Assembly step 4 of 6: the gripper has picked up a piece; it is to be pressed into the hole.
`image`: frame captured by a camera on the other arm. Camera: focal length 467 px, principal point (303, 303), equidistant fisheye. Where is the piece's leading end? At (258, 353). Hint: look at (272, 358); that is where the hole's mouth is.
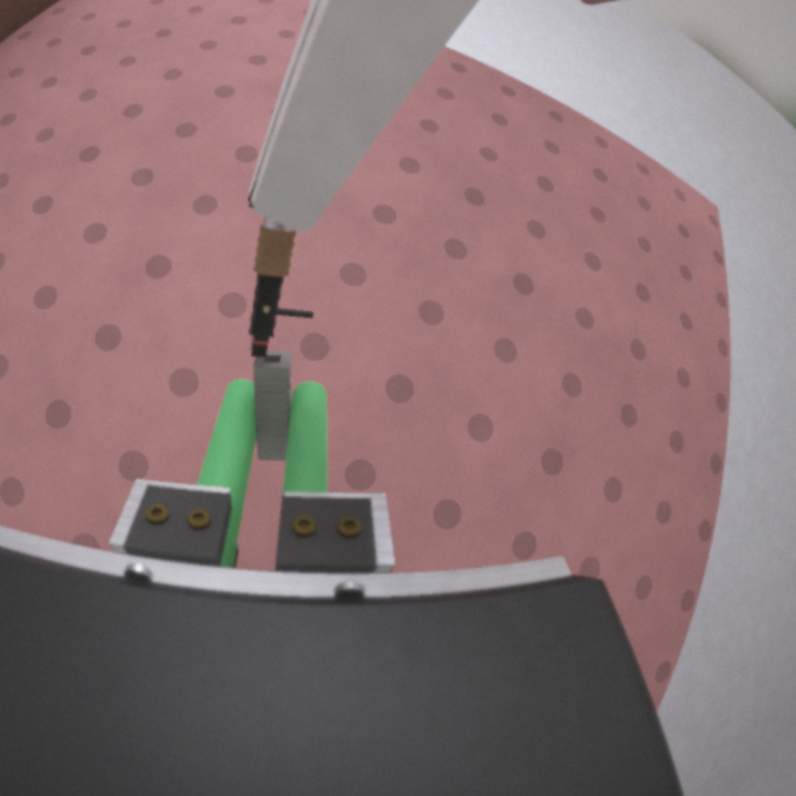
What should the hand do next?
Swing the piece's tail end 9 deg left, pivoting on its tip. Twist it 11 deg clockwise, as seen from its tail end. Shift the piece 4 mm right and 2 mm toward the camera. Then guide it straight in.
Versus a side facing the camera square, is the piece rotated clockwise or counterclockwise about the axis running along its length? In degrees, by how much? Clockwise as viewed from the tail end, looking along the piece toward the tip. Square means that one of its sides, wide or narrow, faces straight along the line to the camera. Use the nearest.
Unclear from this view: somewhere between 22 deg clockwise and 26 deg counterclockwise. A closer look or another angle would help.
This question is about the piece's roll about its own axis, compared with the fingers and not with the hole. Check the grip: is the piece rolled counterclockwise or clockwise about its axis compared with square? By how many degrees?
Hard to tell from this view: probably between 27 deg clockwise and 21 deg counterclockwise. A closer look or another angle would help.
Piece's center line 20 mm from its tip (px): (269, 278)
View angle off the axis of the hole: 62 deg
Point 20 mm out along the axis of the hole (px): (271, 281)
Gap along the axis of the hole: 0 mm
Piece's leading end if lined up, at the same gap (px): (272, 357)
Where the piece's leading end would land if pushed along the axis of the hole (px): (258, 355)
